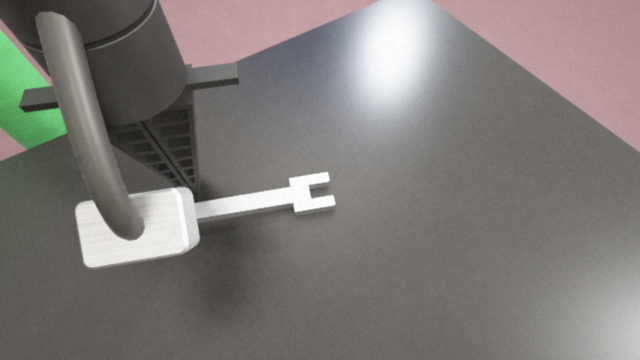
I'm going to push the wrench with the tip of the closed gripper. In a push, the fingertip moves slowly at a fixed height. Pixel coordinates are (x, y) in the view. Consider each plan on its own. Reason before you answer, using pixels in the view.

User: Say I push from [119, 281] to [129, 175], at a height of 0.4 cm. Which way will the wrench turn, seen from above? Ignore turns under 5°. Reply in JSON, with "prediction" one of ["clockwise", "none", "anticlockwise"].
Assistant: Center of mass: [238, 206]
Looking along the push, its line passes 9.1 cm left of the center of mass.
Pushing on the left turns it clockwise.
Answer: {"prediction": "clockwise"}

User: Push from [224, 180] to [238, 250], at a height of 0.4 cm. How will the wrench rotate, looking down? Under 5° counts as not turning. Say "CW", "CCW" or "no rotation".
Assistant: Center of mass: [238, 206]
Looking along the push, its line passes 0.7 cm right of the center of mass.
Pushing on the right turns it counterclockwise.
Answer: CCW

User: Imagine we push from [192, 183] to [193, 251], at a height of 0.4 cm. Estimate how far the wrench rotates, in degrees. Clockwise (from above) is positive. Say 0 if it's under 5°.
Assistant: Center of mass: [238, 206]
Looking along the push, its line passes 3.7 cm right of the center of mass.
Pushing on the right turns it counterclockwise.
Answer: -32

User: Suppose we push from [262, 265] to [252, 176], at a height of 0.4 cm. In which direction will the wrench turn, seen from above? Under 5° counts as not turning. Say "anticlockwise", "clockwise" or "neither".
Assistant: Center of mass: [238, 206]
Looking along the push, its line passes 1.4 cm right of the center of mass.
Pushing on the right turns it counterclockwise.
Answer: anticlockwise

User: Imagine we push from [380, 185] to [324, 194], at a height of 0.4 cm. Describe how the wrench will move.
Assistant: Center of mass: [238, 206]
Looking along the push, its line passes 0.3 cm left of the center of mass.
That leaves almost no lever to turn it.
Answer: It slides along with almost no turn.
